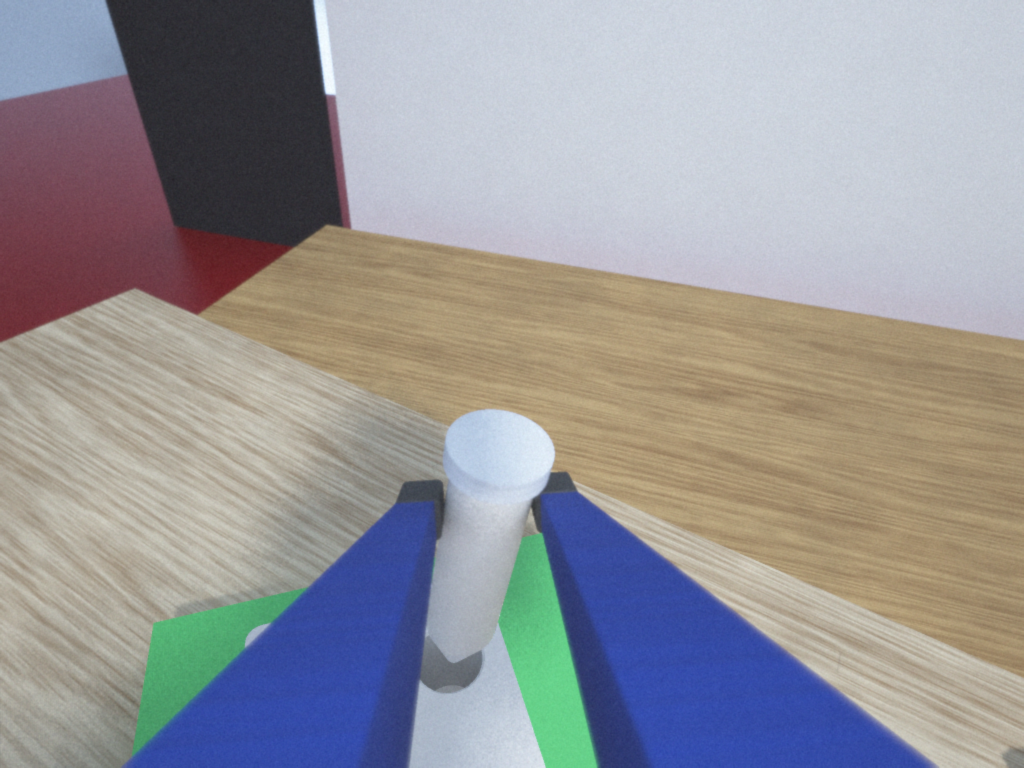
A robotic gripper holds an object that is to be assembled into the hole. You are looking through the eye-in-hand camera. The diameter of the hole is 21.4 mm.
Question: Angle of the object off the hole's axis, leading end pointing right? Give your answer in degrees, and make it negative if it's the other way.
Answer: -7
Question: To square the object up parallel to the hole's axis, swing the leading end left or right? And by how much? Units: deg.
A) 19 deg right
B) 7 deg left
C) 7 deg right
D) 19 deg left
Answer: C
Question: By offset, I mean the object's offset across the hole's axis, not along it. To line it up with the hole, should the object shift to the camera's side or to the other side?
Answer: the other side
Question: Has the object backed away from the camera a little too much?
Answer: No
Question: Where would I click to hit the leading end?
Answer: (453, 654)
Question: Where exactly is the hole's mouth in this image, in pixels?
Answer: (448, 657)
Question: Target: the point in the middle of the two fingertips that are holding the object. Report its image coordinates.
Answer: (487, 494)
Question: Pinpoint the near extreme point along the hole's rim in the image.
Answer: (449, 691)
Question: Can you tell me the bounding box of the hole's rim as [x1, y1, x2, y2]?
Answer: [414, 626, 482, 691]
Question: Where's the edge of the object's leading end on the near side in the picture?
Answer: (454, 662)
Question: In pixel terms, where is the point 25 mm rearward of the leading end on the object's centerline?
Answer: (464, 607)
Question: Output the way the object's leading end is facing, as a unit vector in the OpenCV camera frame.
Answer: [-0.18, 0.79, 0.58]
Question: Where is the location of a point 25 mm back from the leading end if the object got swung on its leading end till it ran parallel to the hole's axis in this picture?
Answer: (452, 607)
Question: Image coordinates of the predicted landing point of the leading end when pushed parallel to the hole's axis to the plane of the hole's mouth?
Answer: (454, 664)
